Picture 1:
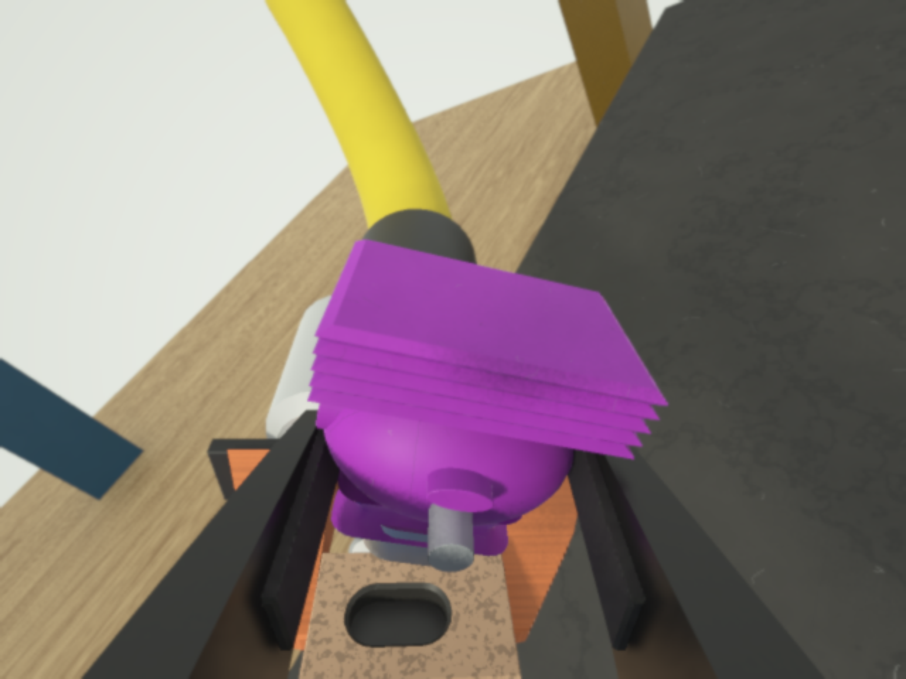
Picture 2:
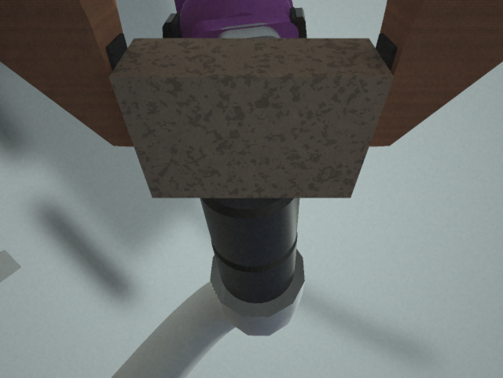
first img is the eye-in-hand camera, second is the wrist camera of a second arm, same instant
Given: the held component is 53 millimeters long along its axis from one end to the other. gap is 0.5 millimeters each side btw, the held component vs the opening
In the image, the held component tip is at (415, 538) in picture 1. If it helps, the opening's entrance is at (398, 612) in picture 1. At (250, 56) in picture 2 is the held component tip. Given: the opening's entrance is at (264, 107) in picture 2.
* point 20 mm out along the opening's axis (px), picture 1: (398, 560)
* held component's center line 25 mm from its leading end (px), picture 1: (445, 448)
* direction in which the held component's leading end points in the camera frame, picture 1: [-0.24, 0.82, 0.52]
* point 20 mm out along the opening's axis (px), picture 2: (262, 66)
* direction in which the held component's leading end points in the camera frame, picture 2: [0.18, 0.71, -0.68]
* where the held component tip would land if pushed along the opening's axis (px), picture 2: (250, 111)
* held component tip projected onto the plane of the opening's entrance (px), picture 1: (413, 617)
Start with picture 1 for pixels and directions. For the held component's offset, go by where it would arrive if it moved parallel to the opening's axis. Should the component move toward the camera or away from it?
away
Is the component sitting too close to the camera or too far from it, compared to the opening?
Too close
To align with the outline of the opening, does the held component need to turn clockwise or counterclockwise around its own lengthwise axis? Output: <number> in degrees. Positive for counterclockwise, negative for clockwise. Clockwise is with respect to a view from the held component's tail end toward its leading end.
3
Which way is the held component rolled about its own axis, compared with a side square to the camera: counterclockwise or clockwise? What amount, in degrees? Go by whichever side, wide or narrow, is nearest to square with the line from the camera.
13 degrees counterclockwise
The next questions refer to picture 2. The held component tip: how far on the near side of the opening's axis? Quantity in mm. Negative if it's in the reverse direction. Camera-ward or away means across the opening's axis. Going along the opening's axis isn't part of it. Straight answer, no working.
-1.1
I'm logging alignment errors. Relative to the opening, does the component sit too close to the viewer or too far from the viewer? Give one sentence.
It sits too far from the viewer.
